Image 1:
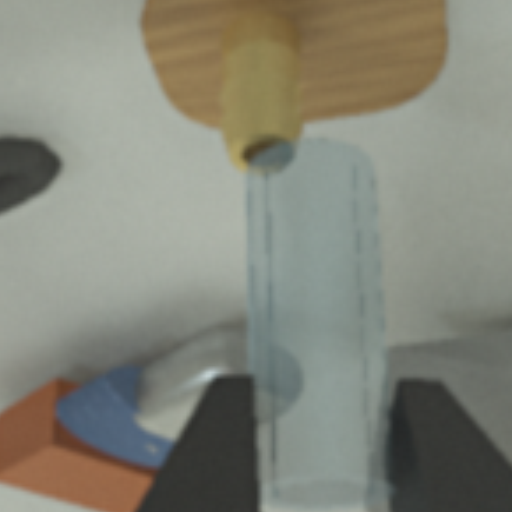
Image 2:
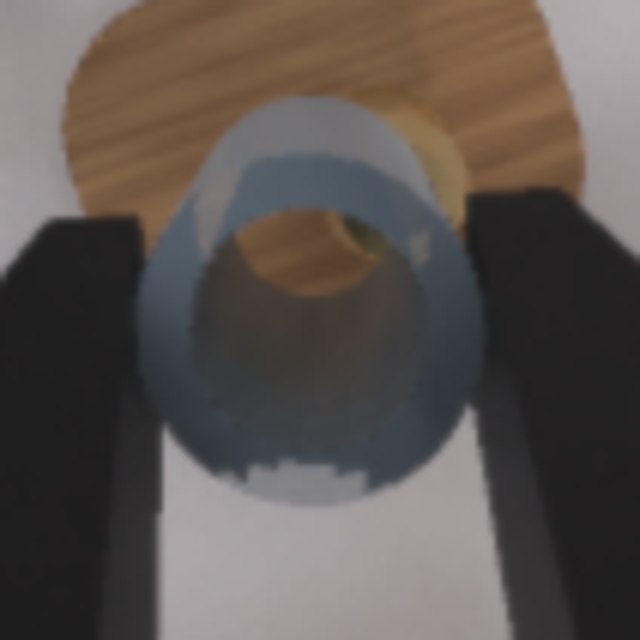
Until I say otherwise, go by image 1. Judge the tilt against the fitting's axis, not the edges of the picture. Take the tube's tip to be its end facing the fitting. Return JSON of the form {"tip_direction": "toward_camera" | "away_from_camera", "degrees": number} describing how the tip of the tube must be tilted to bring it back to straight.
{"tip_direction": "away_from_camera", "degrees": 6}
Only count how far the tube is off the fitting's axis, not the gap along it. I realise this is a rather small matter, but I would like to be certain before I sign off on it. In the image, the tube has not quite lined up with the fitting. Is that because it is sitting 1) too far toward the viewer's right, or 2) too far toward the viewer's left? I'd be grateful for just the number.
1
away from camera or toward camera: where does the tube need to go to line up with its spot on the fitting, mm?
toward camera, 0.8 mm
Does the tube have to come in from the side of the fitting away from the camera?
Yes
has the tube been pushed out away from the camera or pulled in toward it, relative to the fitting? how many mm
pushed out away from the camera, 0.8 mm
